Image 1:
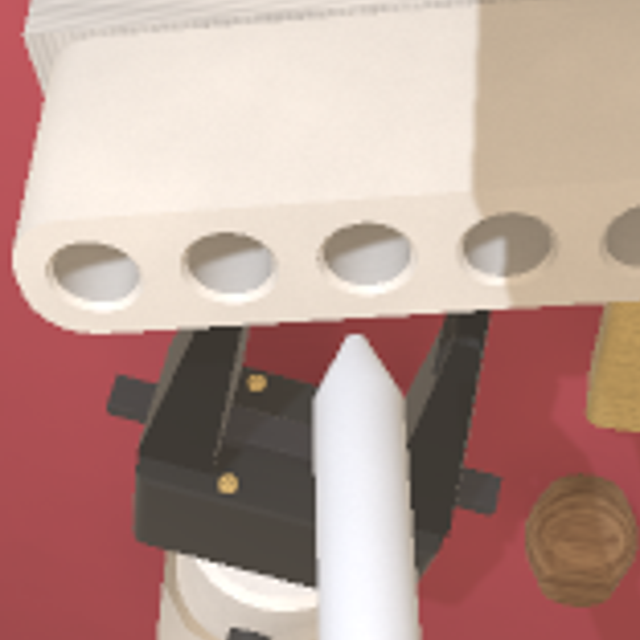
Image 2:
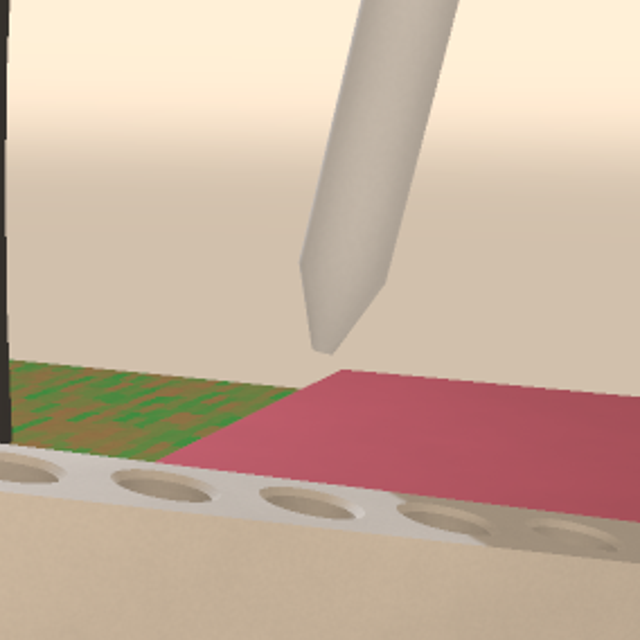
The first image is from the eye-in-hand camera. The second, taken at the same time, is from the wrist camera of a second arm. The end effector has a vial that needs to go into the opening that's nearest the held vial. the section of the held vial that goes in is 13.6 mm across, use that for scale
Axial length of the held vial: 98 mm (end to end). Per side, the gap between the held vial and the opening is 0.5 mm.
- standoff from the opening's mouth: 22.8 mm
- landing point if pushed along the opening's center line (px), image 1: (356, 237)
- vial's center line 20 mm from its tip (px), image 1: (360, 445)
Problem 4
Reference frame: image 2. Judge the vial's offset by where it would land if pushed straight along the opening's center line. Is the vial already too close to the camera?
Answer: No
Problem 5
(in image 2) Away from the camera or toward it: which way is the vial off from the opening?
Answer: away
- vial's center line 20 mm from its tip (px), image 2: (354, 221)
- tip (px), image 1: (355, 341)
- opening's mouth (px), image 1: (367, 260)
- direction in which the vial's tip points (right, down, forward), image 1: [-0.02, -0.84, 0.54]
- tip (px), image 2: (322, 351)
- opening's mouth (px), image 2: (311, 502)
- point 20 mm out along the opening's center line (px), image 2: (337, 377)
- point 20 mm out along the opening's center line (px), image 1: (367, 349)
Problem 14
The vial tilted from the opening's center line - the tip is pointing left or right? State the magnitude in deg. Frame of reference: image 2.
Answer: 3 degrees left
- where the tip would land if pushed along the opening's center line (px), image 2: (294, 492)
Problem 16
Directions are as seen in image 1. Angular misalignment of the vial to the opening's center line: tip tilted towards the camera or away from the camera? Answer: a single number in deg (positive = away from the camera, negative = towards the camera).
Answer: -2
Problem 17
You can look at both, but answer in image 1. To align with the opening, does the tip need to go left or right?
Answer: right
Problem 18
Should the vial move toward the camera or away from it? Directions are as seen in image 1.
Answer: away
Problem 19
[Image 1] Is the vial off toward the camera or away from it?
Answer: toward
